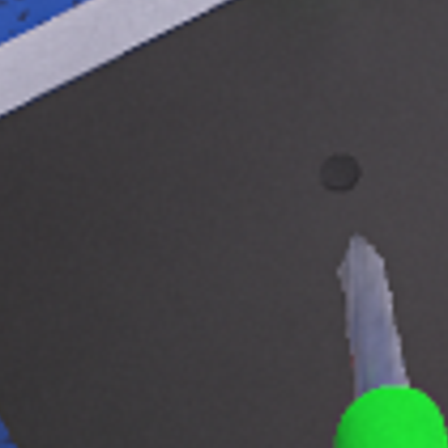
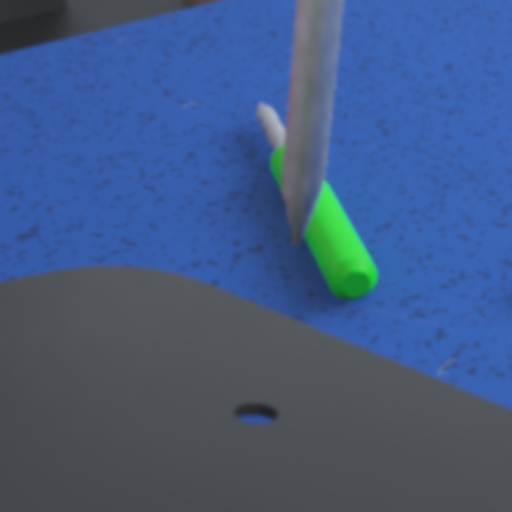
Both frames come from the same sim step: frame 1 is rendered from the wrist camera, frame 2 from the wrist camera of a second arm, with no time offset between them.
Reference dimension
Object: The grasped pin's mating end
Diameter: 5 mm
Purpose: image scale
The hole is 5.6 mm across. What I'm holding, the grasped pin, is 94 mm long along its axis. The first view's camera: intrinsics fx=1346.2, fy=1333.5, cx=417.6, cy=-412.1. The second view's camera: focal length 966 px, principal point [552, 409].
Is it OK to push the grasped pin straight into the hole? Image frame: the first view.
Not yet. Move the grasped pin 0.8 mm left and 3.4 mm farther from the camera. Then push it straight in.
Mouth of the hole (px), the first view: [339, 173]
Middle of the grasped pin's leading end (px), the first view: [356, 236]
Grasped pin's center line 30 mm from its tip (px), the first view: [382, 394]
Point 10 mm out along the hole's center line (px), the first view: [345, 210]
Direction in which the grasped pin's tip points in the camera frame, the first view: [-0.13, -0.03, 0.99]
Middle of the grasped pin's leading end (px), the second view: [296, 244]
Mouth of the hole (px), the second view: [256, 413]
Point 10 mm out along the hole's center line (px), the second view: [261, 342]
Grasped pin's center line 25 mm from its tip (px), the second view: [317, 29]
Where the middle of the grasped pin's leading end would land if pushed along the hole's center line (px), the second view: [282, 410]
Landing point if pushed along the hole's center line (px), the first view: [341, 147]
